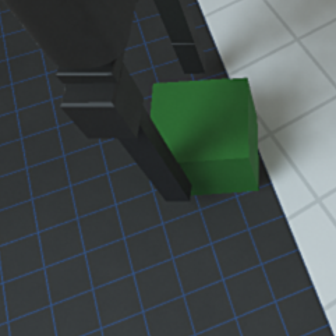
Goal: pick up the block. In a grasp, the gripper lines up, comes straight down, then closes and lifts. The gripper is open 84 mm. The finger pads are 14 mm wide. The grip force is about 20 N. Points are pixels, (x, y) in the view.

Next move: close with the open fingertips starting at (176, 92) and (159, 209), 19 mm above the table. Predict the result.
It's held firmly, and lifts cleanly.
